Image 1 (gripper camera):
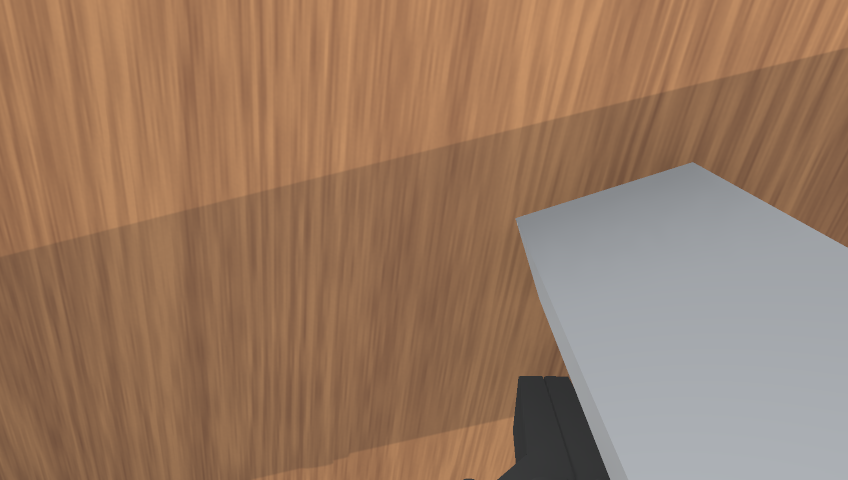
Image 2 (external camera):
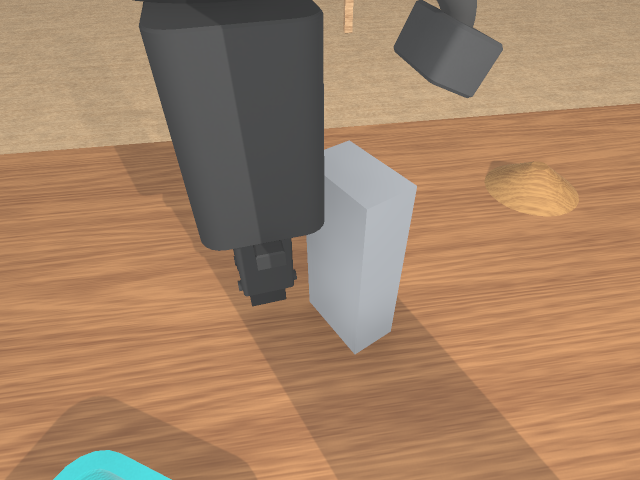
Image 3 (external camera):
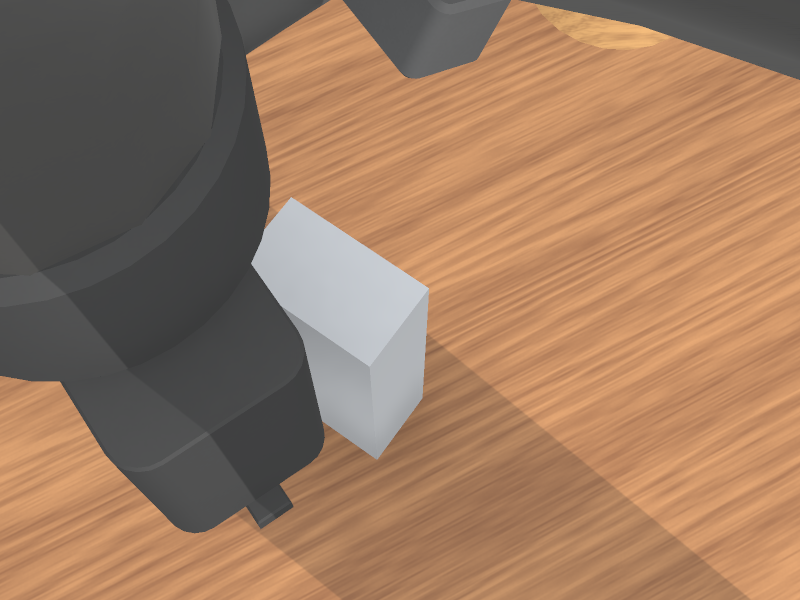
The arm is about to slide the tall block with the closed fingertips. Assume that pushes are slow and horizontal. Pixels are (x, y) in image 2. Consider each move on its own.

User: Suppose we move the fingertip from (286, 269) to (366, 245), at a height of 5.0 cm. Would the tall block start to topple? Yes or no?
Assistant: Yes

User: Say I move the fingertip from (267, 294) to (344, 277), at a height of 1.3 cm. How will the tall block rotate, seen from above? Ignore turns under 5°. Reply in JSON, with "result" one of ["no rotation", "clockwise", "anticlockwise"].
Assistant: {"result": "clockwise"}
